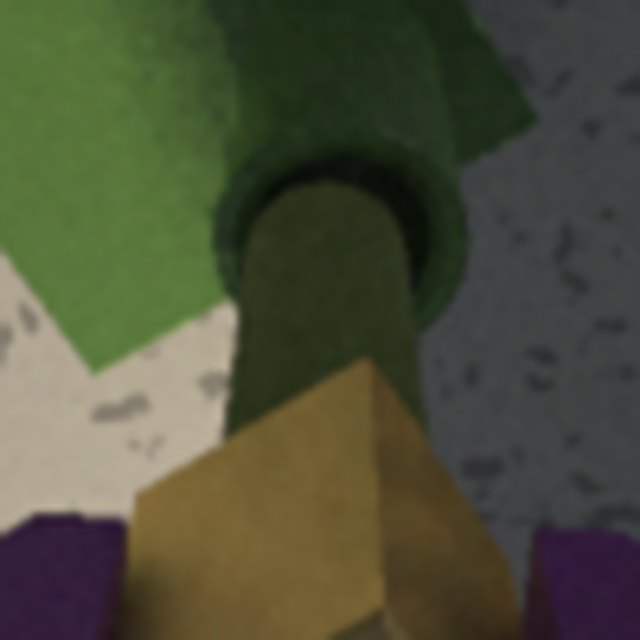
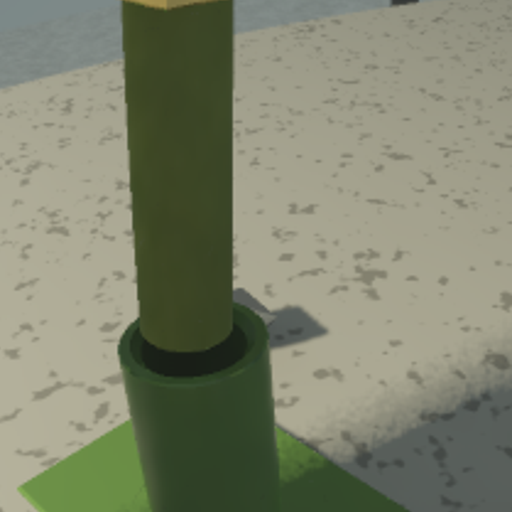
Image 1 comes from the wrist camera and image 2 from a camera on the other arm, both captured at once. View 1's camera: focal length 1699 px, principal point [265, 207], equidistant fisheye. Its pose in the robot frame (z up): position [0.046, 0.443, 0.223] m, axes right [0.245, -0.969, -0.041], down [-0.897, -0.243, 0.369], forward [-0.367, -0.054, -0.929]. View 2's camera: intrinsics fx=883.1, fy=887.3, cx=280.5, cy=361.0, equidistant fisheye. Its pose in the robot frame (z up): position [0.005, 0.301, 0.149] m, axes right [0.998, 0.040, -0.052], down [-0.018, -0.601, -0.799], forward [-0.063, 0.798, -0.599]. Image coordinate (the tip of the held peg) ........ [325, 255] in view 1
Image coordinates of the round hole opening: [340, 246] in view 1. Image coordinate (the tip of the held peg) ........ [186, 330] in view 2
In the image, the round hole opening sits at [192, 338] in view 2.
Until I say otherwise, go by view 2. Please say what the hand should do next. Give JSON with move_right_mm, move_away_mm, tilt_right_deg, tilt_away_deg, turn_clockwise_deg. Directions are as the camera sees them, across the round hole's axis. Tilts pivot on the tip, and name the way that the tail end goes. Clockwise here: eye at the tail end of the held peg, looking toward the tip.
{"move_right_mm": 0.8, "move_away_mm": -1.5, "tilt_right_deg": -5, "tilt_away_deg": 0, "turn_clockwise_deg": 0}
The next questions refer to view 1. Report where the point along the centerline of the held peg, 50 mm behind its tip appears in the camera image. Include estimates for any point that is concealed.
[325, 469]
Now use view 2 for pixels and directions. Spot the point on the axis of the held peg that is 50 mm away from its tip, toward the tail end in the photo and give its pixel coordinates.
[178, 49]
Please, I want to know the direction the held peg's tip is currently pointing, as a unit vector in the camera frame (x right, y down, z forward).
[-0.03, 0.81, 0.59]
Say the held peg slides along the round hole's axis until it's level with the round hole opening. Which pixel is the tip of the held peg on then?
[187, 333]
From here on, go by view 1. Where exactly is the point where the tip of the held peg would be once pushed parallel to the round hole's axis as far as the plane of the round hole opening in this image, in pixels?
[325, 253]
